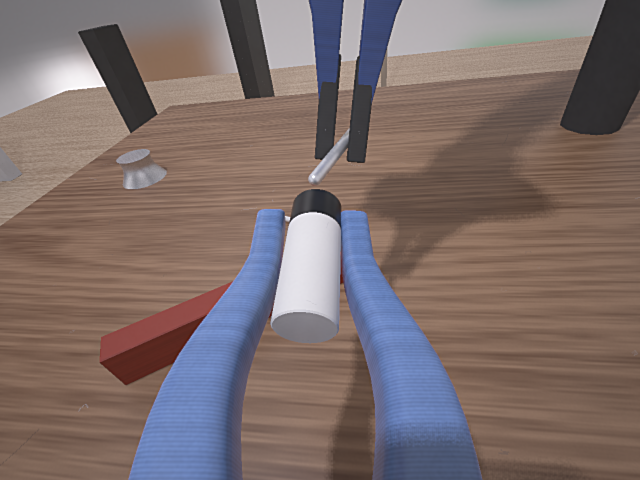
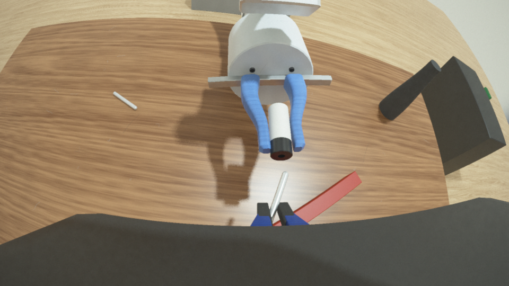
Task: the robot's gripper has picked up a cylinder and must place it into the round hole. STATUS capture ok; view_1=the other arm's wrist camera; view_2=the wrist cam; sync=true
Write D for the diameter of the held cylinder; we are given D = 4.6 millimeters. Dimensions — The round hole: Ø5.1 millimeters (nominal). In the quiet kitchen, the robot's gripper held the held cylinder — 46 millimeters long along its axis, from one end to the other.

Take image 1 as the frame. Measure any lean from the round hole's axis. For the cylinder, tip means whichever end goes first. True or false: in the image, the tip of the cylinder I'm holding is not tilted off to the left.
False
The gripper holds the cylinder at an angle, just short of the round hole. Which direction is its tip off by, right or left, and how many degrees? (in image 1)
Left, 20 degrees
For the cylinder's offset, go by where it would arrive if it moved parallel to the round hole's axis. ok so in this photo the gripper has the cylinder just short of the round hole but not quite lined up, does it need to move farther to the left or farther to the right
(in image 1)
farther to the right
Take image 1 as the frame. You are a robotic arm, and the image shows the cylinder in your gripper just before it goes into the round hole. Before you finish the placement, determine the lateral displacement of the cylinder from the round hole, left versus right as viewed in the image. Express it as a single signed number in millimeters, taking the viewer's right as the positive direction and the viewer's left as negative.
-2.6 mm
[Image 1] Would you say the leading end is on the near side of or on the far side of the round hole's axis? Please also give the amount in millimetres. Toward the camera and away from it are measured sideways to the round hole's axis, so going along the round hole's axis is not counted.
Near side, 0.6 mm
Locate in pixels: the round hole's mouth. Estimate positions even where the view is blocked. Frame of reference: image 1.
[317, 207]
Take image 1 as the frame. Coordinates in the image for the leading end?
[312, 182]
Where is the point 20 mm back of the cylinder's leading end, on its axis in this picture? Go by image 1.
[333, 155]
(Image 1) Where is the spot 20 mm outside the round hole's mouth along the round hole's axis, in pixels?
[320, 171]
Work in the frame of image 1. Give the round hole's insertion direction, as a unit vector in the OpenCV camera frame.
[-0.06, 0.73, -0.68]
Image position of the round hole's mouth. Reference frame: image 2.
[281, 156]
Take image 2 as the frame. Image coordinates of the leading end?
[286, 171]
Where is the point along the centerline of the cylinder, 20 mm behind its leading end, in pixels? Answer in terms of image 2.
[277, 199]
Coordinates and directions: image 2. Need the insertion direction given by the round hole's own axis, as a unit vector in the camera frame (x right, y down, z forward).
[0.00, -0.86, 0.51]
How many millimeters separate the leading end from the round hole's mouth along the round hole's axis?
11.9 mm
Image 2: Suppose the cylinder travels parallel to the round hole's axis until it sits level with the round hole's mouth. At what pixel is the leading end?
[285, 155]
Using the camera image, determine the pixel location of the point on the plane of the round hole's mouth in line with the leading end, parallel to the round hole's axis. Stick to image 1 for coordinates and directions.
[309, 205]
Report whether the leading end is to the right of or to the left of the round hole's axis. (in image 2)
Right
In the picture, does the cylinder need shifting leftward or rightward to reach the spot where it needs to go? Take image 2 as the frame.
It needs shifting leftward.
